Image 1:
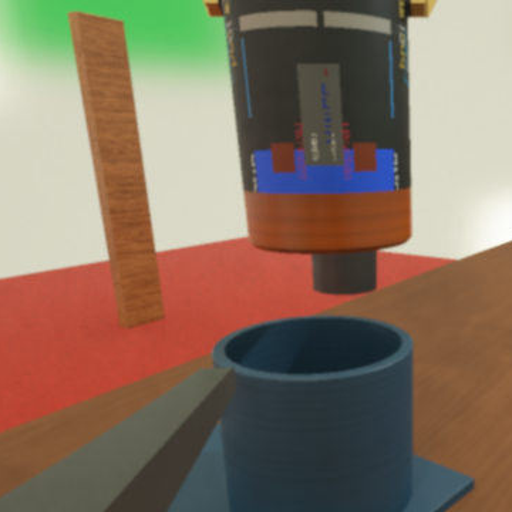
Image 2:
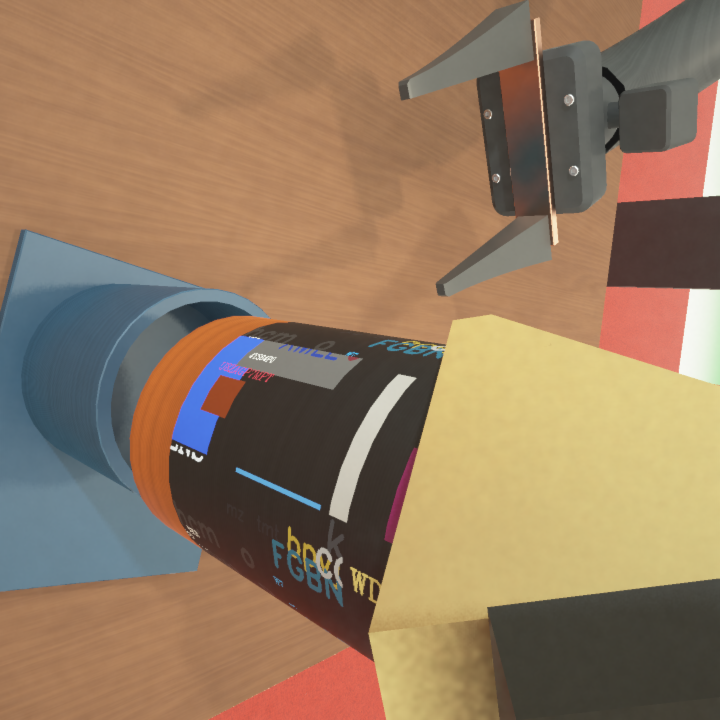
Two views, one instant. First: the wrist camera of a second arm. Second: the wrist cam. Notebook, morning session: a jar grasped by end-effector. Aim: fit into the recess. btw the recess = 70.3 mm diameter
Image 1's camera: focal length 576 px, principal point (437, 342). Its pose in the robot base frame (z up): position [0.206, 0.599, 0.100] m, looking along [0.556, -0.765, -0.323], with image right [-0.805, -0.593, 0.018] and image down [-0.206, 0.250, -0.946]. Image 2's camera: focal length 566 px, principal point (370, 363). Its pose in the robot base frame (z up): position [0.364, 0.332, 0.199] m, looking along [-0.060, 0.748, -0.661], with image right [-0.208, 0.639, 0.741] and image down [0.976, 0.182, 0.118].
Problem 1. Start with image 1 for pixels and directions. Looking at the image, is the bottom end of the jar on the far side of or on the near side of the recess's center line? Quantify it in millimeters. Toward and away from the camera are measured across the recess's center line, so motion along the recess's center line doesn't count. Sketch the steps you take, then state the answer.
Image 1: leading end at (332, 241), recess at (315, 342)
Image 2: leading end at (235, 426), recess at (209, 399)
Let g be the gap along the axis, d the offset away from image 1's camera, and s the offset to the right in image 1
s ≈ 8.6 mm
In image 1 it looks 40.6 mm out along the axis: 0.95 g + 0.32 d - 0.01 s = 40.6
In image 2 it looks 5.3 mm across the axis (down is positive): 0.8 d - 0.59 s = 5.3
Solving: g = 38.5 mm, d = 13.0 mm
So: 13.0 mm to the far side
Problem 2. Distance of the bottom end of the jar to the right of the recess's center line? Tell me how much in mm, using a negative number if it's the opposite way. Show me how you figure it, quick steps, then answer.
Leading end at (332, 241), recess at (315, 342)
Gap along the axis ≈ 38.6 mm
Pushed straight in, it lands at (336, 331)
Its miss has a component of 21.0 px right
Scale that way ≈ 2.44 px/mm
Offset = 21.0 / 2.44 = 8.6 mm
So: 8.6
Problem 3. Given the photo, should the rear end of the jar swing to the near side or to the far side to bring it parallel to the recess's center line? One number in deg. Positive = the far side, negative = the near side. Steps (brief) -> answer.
If it were straight, the jar would be seen about 81° from end-on
It's seen about 82° from end-on
Its rear end leans 82 - 81 = 1° to the far side, so its leading end points to the near side
So: -1
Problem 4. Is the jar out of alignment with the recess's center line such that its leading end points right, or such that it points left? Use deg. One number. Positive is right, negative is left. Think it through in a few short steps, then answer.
Leading end at (332, 241)
50 mm back along its center line: (324, 109)
If it were straight, that would be at (327, 109)
The difference has a component of 3.2 px left
At about 2.68 px/mm, that's 3.2 / 2.68 = 1.2 mm
Its rear end leans asin(1.2 / 50) = 1° that way, so its leading end points right
So: 1
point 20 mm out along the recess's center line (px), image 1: (313, 294)
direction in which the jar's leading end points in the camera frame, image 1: [0.01, 0.95, 0.32]
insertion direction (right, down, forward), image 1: [-0.02, 0.95, 0.32]
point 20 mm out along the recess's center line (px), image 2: (242, 409)
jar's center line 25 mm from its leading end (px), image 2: (290, 446)
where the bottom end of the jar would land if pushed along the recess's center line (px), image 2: (169, 404)
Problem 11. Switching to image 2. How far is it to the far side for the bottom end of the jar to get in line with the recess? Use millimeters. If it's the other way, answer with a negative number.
14.5
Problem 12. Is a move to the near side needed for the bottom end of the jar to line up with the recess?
no
